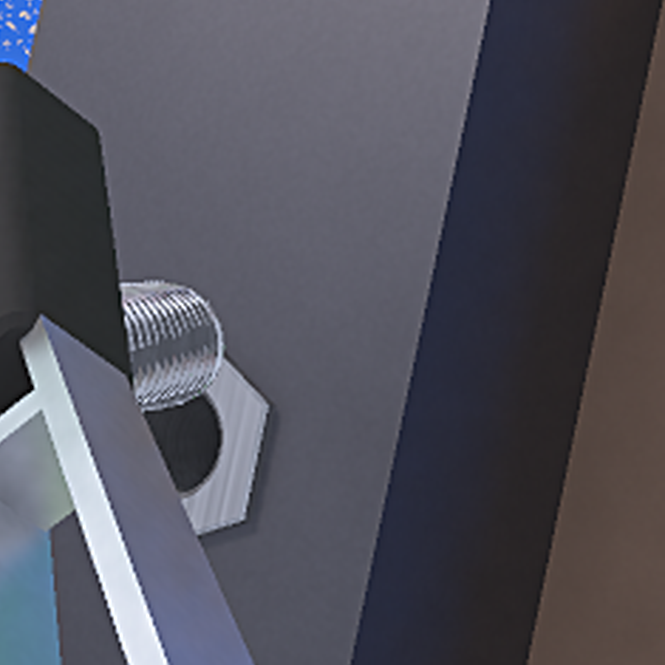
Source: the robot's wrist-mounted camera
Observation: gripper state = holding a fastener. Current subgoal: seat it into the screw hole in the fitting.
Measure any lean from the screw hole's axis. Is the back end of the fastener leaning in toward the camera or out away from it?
toward
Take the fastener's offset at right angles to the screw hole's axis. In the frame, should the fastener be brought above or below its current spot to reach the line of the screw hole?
Below
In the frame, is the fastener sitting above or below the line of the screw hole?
Above
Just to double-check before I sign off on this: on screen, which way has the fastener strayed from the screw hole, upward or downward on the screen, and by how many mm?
Upward, 8.0 mm
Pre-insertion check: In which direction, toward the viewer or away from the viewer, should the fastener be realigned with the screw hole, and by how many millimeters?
Away from the viewer, 14.1 mm
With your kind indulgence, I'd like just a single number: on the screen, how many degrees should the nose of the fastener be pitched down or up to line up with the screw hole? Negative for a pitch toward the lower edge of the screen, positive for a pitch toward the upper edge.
-6°
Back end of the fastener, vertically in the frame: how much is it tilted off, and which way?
6°, down
